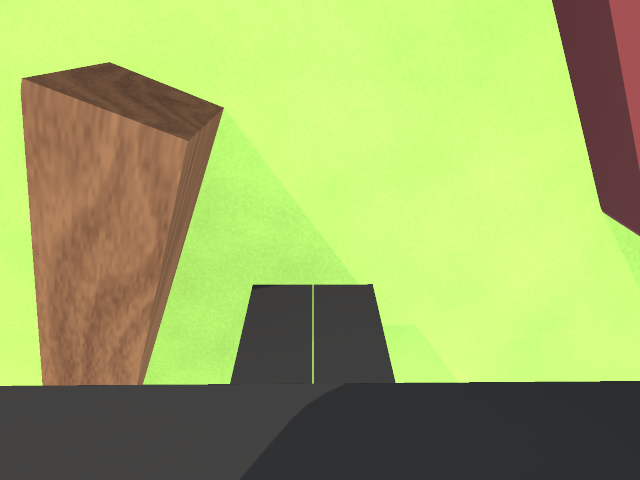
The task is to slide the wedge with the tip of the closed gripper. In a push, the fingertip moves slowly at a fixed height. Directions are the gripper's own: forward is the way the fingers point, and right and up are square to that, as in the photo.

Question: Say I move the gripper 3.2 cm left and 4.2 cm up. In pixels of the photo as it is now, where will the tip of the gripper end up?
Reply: [146, 125]

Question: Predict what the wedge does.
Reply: It slides, and turns counterclockwise by about 25° (seen from above).

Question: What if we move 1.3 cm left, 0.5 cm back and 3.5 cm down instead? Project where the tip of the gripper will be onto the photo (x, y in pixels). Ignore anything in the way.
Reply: [264, 425]

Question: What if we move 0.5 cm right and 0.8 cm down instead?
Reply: [331, 332]

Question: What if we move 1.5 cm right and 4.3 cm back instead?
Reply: [416, 476]

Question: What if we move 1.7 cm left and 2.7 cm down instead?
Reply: [250, 388]
